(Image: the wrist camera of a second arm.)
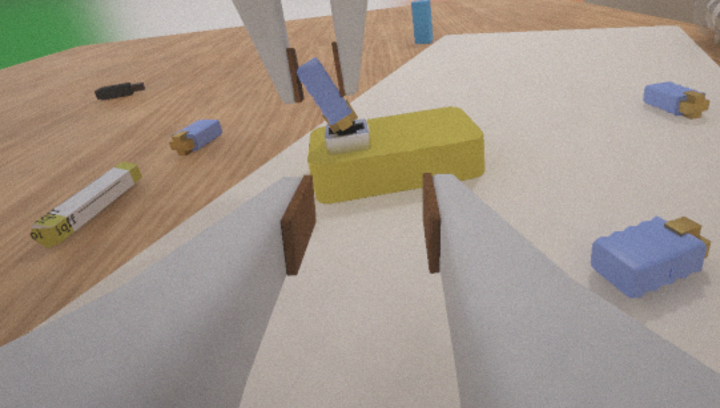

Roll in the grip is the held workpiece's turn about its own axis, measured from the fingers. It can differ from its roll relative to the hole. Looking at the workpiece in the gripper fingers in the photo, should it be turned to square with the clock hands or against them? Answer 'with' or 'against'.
with
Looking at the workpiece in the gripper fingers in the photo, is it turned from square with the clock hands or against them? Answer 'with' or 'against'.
against
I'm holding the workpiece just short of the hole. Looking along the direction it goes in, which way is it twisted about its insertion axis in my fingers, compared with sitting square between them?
Counterclockwise
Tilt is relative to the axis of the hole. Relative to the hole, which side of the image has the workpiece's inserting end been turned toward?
Right
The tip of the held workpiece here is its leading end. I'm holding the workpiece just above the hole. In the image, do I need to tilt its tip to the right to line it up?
No
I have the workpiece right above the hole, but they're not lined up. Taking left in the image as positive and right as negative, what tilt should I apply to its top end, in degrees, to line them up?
-22.0°
